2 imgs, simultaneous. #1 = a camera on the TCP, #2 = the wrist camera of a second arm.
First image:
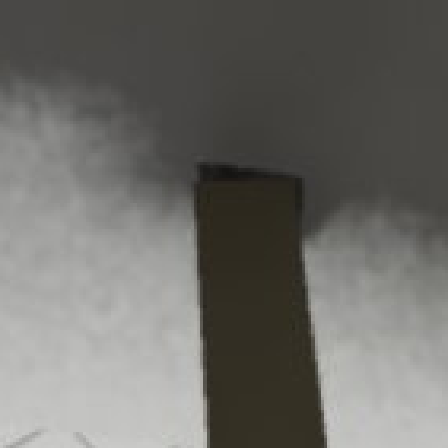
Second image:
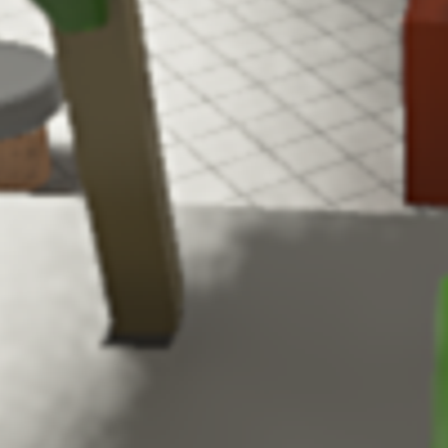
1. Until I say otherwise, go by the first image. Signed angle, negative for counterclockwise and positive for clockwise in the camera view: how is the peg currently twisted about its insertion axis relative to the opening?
-6°
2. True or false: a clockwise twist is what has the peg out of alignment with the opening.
False
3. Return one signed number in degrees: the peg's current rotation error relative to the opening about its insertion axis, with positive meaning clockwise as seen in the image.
-6
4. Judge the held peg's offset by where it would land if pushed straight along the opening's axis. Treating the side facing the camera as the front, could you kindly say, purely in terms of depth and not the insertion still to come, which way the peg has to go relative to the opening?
Toward the back
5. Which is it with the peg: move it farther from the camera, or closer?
Move it farther from the camera, 1 mm.
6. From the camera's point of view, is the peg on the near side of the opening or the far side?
The near side.
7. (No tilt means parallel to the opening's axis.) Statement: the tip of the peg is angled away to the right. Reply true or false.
false
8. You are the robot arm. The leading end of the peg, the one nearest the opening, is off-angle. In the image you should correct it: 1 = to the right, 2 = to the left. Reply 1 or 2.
1
